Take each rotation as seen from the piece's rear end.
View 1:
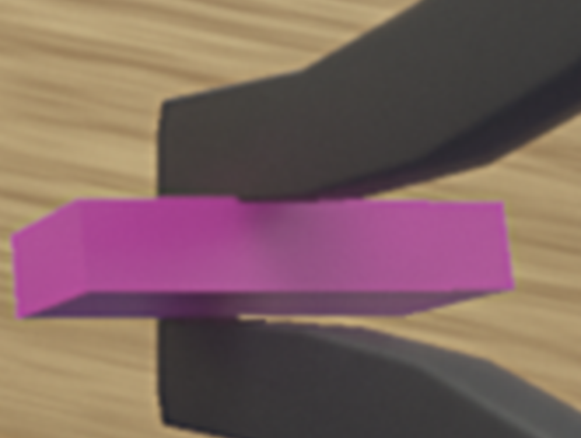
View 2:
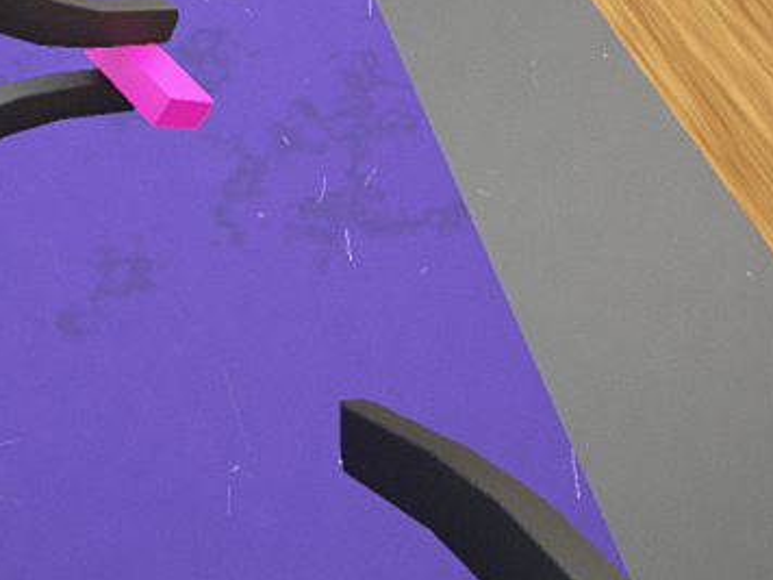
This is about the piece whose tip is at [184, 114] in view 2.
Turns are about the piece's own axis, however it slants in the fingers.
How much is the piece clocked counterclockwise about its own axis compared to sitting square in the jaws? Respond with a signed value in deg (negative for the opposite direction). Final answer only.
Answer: 11
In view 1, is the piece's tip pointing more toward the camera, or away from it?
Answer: Away
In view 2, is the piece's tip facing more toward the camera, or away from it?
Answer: Toward
